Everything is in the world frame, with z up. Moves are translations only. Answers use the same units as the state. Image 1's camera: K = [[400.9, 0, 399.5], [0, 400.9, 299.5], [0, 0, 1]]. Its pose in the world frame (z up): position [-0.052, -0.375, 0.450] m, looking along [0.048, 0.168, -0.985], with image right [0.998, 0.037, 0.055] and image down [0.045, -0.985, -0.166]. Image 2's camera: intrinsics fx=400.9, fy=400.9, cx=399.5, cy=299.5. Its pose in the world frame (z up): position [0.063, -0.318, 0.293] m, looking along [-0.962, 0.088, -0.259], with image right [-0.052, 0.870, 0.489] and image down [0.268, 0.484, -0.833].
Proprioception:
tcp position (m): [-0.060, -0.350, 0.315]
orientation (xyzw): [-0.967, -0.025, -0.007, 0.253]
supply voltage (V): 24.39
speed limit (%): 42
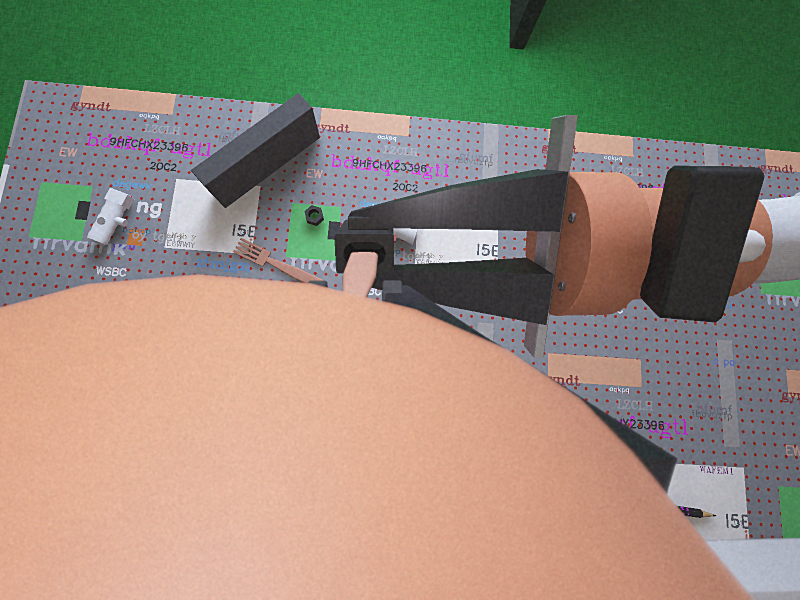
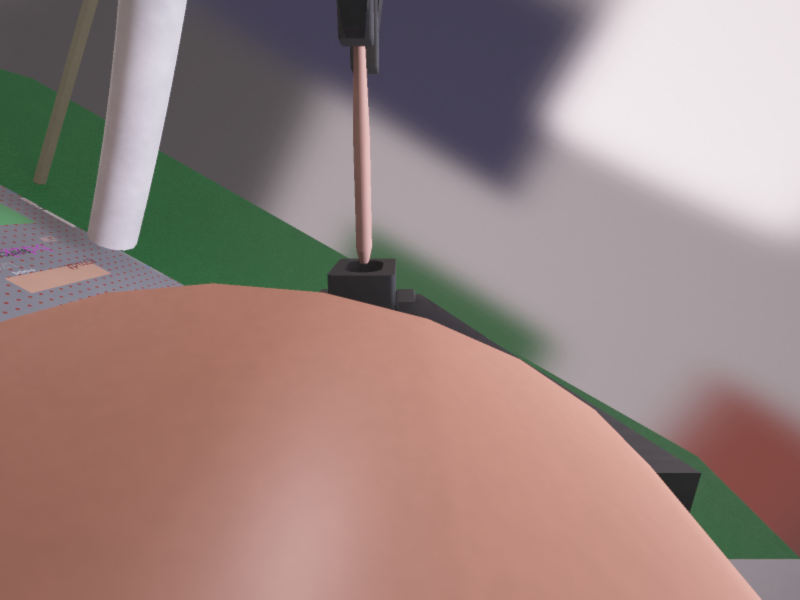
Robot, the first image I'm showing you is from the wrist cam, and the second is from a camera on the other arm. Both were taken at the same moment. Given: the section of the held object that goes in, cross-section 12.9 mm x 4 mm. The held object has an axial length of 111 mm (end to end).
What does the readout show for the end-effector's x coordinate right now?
-0.060
